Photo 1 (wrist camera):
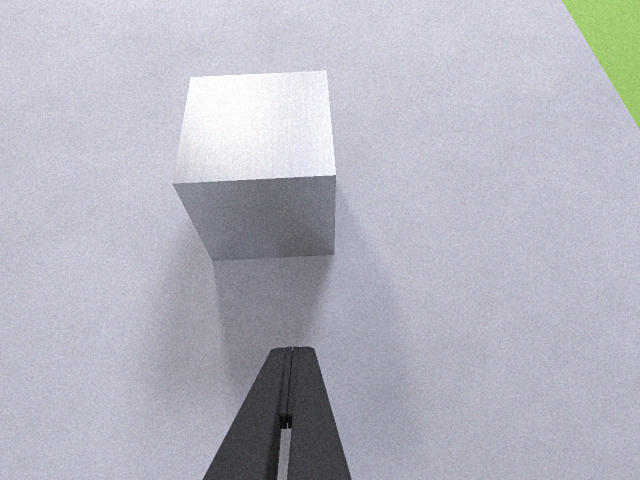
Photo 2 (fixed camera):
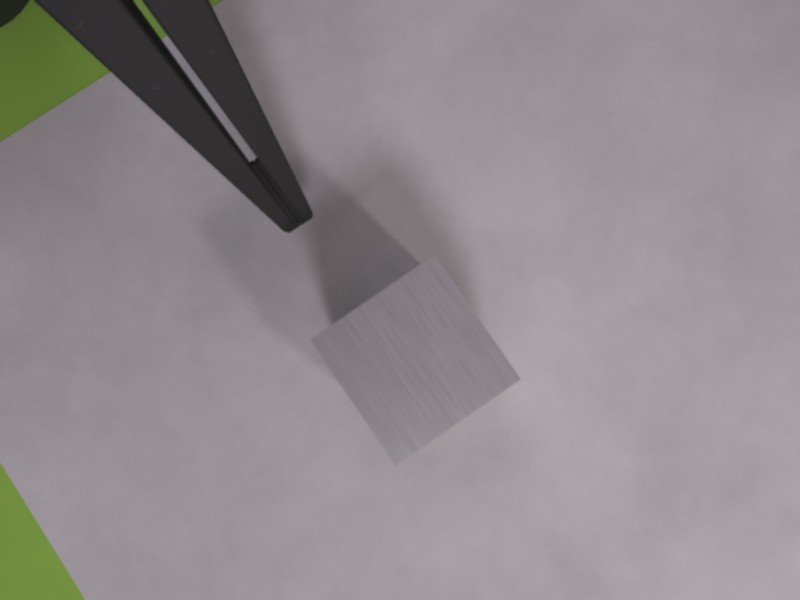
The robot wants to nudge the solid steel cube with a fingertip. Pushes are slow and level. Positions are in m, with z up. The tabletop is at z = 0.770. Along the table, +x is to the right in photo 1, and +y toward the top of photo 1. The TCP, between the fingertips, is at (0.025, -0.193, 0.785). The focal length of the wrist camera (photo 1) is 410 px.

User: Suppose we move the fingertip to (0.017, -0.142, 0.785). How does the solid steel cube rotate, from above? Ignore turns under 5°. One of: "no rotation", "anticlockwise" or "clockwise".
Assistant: no rotation
